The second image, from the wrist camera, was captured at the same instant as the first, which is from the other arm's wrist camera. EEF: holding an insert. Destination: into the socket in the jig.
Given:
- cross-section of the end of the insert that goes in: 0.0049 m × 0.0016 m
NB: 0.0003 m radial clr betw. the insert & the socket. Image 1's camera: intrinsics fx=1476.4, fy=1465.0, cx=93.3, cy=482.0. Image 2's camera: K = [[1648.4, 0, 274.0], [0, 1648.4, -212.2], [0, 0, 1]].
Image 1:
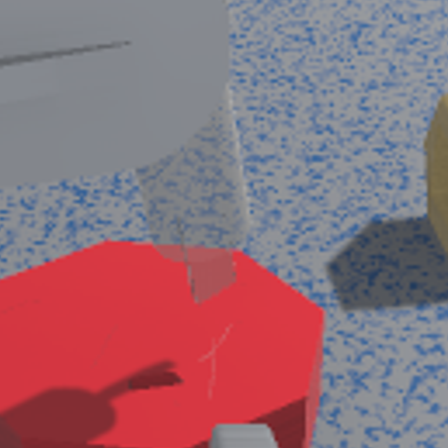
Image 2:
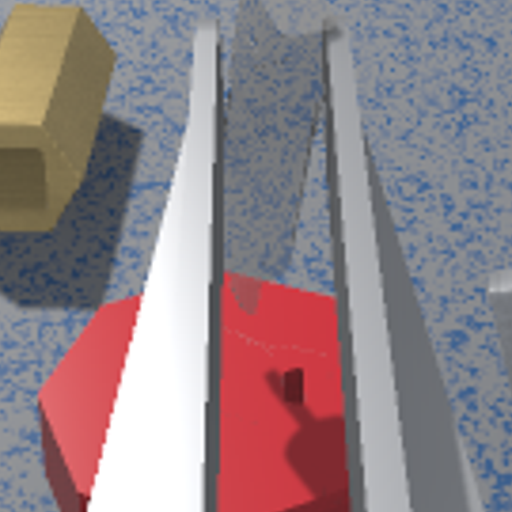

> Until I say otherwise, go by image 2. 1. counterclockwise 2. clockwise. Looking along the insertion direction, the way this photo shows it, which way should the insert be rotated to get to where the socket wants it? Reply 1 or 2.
2

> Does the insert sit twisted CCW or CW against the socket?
It sits twisted 23° CCW.

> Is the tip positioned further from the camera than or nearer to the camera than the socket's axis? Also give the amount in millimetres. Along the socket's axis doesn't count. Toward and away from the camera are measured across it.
Further, 7.2 mm

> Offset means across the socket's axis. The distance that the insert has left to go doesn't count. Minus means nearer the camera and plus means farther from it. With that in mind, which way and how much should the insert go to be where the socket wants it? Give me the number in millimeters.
-7.2 mm

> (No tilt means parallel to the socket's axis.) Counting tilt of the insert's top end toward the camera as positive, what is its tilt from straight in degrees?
10°

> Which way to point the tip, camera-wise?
Toward the camera.

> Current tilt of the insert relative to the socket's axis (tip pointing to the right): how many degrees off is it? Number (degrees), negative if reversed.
-8

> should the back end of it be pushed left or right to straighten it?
left

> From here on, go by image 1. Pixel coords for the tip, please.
(212, 289)

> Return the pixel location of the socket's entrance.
(154, 381)

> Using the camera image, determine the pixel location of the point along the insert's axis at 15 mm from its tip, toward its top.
(189, 169)

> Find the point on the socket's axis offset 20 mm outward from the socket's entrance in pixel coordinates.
(147, 202)

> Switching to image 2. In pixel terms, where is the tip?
(242, 297)

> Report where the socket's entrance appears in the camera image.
(293, 386)

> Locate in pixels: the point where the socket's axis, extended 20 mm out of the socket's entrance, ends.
(290, 234)

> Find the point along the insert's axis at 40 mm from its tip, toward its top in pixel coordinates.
(285, 20)

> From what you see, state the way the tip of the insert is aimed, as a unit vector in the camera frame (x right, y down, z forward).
[-0.12, 0.84, 0.53]

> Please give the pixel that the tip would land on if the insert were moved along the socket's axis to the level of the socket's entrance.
(243, 341)

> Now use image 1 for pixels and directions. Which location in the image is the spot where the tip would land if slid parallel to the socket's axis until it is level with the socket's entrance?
(213, 340)
